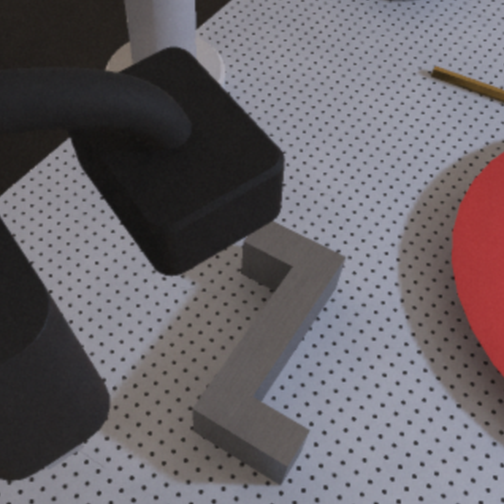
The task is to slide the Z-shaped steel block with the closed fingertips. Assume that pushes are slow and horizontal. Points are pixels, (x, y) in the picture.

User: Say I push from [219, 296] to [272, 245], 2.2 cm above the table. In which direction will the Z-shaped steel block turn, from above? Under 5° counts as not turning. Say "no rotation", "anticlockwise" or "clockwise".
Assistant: clockwise
